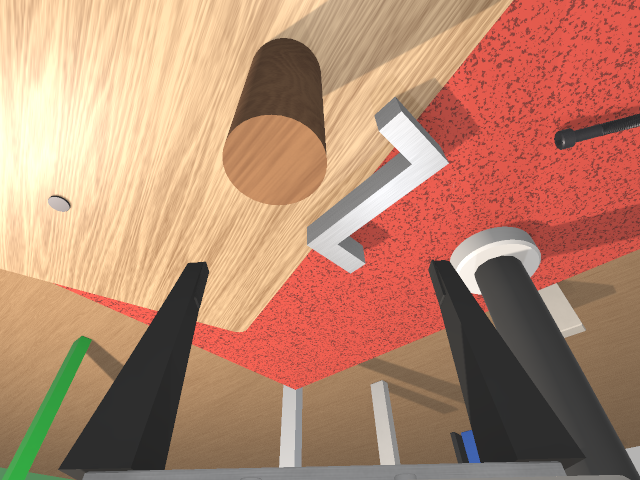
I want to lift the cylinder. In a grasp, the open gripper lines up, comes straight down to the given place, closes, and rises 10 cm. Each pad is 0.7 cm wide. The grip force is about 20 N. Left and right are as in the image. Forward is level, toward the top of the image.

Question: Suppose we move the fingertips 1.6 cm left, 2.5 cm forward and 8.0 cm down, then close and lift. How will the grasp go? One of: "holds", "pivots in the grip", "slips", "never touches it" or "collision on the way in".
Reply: holds

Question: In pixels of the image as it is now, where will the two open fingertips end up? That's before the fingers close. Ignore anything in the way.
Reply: (197, 120) and (373, 120)

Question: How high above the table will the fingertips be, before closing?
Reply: 9.1 cm
